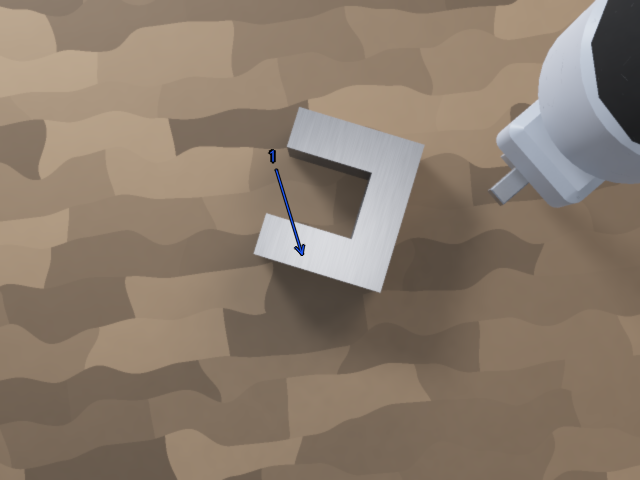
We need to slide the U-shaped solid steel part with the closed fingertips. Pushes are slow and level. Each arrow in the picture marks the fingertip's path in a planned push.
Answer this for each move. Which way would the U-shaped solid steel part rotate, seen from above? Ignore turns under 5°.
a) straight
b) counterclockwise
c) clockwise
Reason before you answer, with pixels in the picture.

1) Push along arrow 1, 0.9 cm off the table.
Center of mass: (347, 204)
Path: (276, 169) to (302, 254)
Looking along the push, its line passes 3.4 cm right of the center of mass.
Pushing on the right turns it counterclockwise.
Answer: b
